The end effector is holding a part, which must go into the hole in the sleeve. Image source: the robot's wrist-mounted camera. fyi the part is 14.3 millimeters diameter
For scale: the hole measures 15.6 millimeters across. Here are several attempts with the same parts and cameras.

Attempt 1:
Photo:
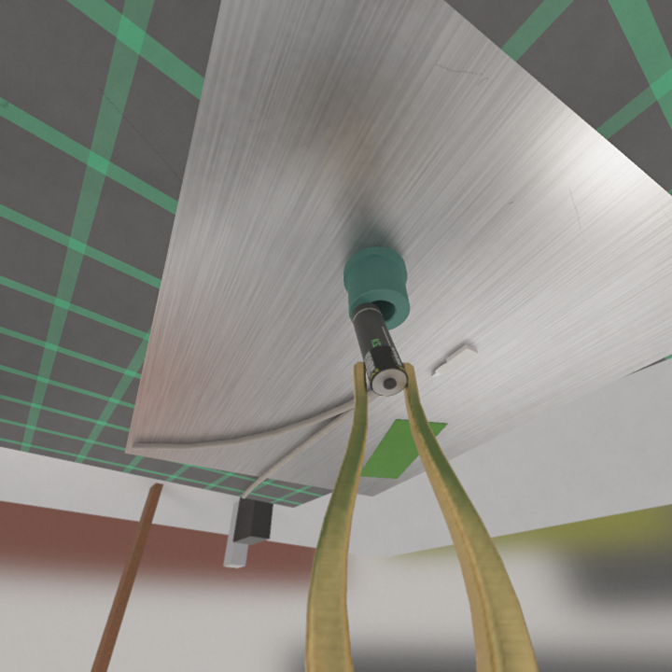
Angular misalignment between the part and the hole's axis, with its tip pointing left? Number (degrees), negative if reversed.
8
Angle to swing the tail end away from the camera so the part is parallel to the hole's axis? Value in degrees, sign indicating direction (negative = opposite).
15
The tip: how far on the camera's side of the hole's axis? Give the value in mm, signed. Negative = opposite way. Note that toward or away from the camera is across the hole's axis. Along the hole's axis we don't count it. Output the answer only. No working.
1

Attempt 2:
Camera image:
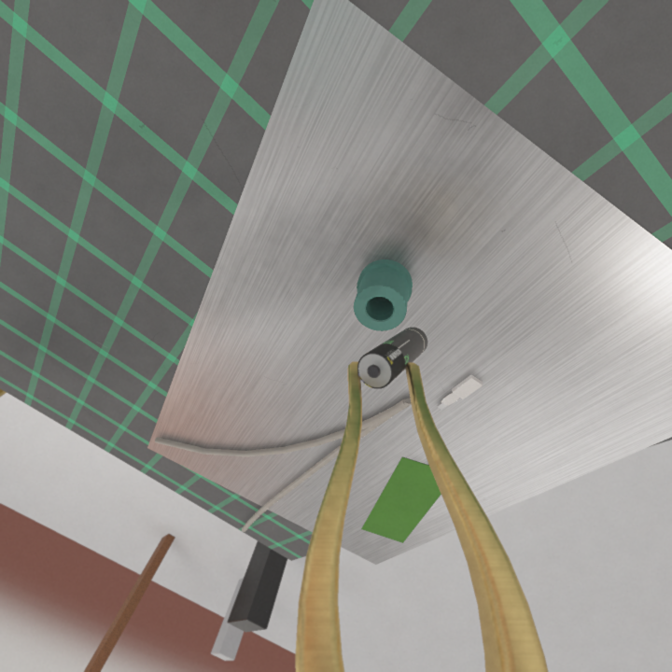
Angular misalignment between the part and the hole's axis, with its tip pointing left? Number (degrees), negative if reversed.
-17
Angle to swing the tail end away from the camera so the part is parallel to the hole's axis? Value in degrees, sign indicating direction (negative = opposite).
20
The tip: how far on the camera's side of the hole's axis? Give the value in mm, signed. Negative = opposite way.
1

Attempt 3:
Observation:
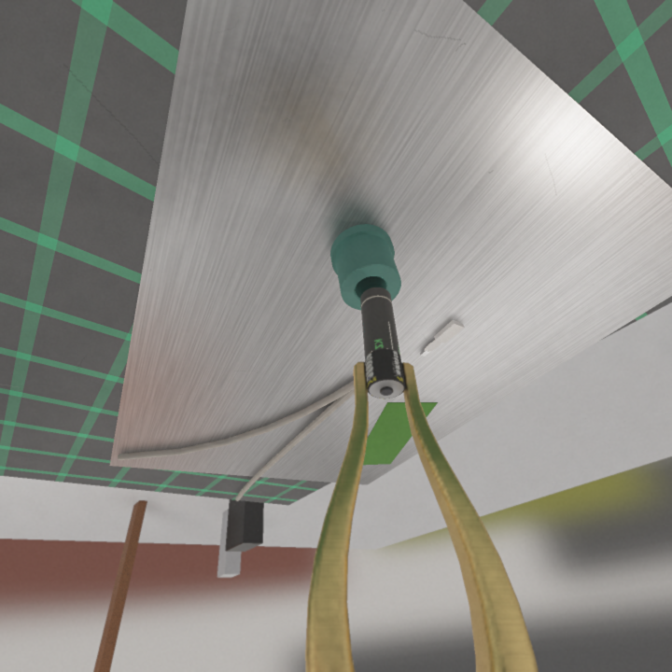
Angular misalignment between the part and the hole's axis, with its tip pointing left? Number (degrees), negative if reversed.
-6
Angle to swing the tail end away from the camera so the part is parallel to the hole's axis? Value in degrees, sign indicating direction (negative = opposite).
2
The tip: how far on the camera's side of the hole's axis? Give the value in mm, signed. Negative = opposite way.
3

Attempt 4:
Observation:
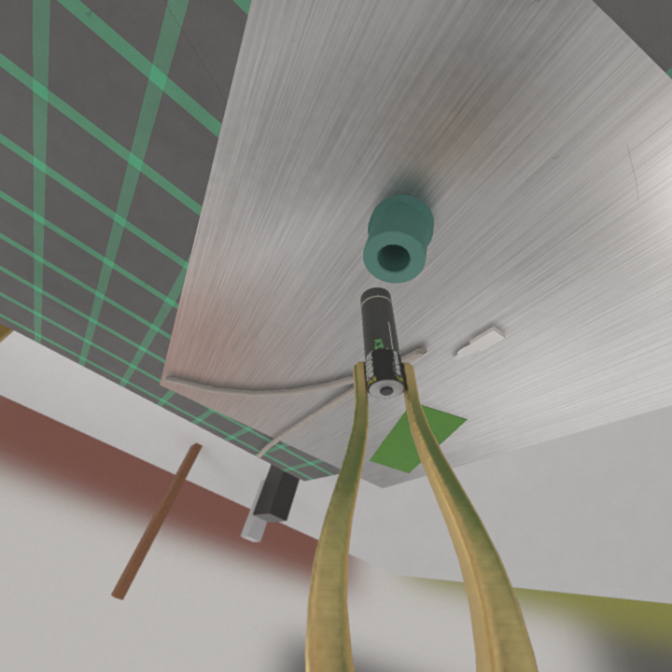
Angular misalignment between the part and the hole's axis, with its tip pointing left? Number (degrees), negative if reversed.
14
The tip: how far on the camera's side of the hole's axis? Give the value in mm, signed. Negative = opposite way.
-9
